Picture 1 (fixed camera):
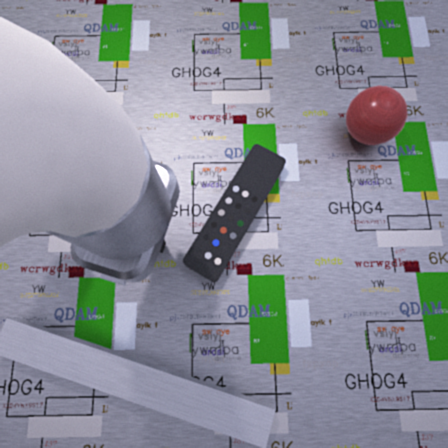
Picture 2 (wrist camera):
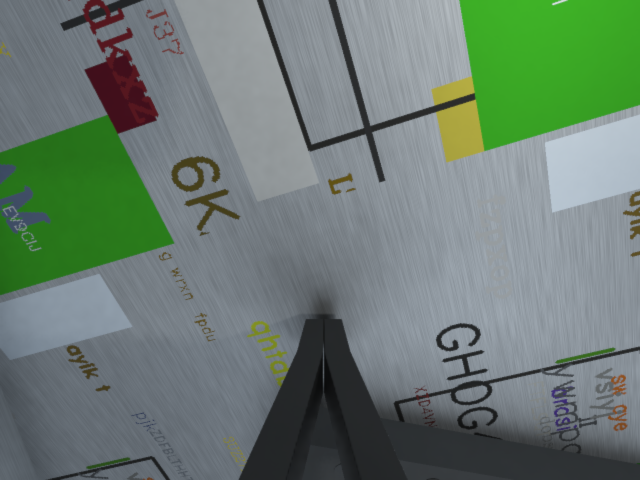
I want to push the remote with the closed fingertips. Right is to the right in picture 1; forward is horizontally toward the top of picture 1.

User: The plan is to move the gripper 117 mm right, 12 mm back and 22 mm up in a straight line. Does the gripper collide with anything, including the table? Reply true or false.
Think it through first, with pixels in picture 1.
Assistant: Path of the gripper's tip: (157, 246) to (265, 253)
Height above the table: 4 mm to 27 mm
After 28 mm, a finger hits the remote at (186, 254).
Answer: true
